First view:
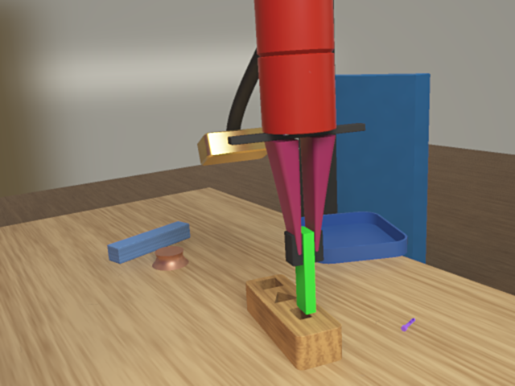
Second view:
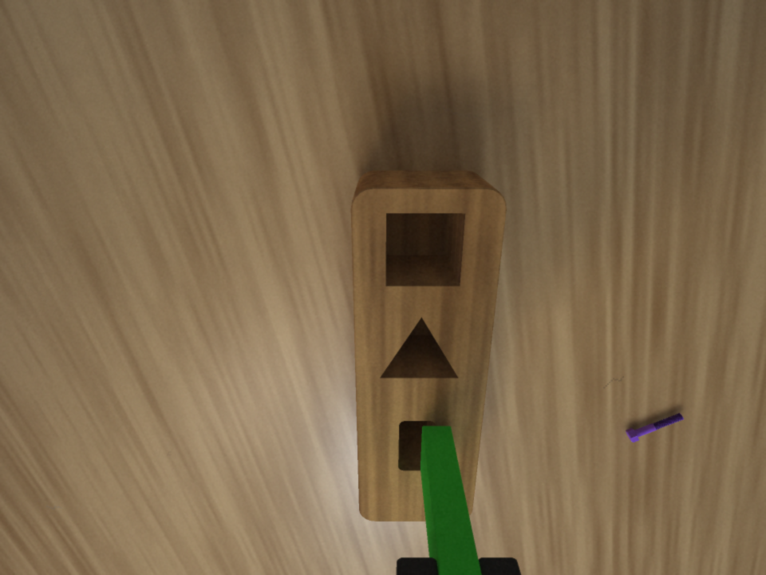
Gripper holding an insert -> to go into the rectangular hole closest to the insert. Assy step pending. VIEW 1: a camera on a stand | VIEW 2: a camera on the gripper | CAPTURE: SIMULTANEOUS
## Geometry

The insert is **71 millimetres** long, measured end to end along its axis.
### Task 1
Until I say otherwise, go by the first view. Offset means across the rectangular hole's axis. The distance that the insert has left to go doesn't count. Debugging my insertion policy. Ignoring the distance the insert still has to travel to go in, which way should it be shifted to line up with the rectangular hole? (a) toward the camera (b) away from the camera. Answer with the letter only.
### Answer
a

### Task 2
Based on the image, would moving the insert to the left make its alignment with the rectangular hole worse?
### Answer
No
